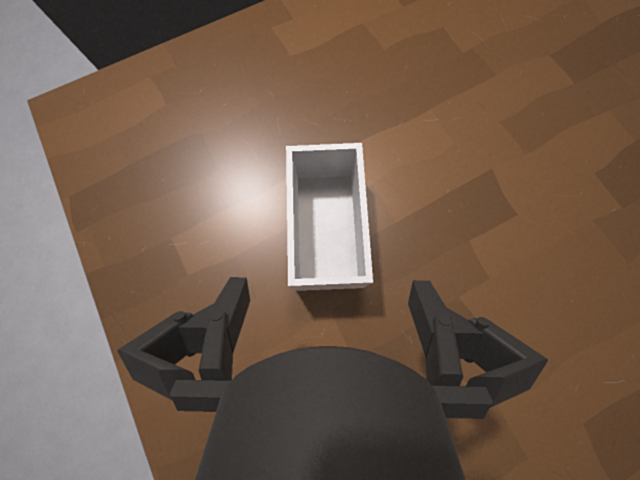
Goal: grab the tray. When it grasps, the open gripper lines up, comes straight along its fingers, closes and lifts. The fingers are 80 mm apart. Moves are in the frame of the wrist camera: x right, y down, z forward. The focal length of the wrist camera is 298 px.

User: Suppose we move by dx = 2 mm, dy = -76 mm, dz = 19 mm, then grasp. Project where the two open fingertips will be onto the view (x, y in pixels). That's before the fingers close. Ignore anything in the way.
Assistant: [259, 149] and [402, 150]

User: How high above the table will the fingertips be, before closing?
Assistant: 83 mm

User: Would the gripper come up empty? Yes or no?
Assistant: Yes
